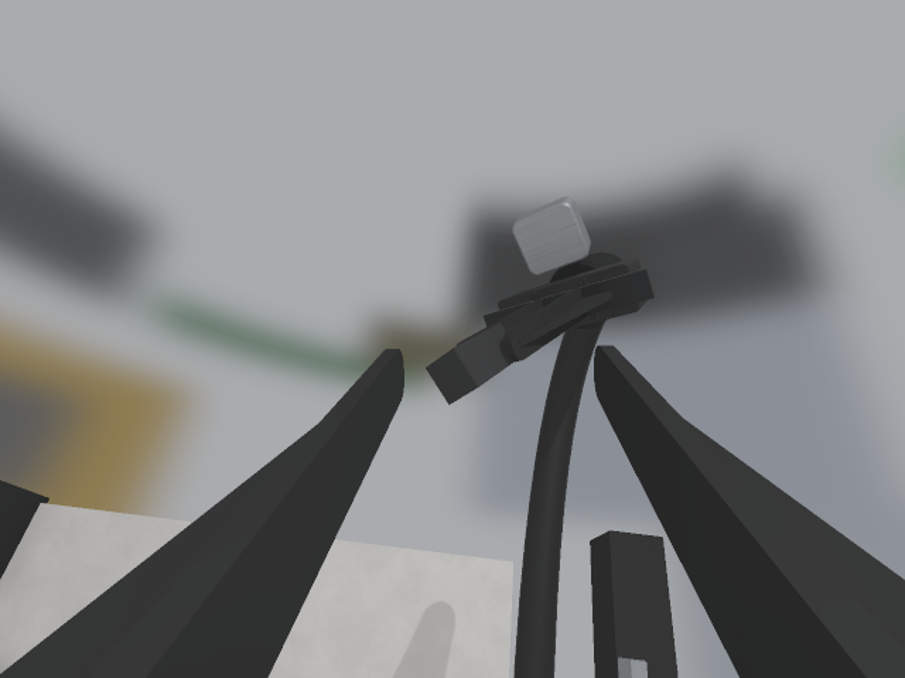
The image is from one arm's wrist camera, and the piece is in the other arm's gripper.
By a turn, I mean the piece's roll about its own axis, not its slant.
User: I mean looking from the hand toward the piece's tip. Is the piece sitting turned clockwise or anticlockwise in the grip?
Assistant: Clockwise
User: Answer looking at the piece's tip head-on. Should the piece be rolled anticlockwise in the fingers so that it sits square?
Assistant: No
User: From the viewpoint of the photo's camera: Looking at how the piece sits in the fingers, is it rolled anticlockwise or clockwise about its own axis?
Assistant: Anticlockwise
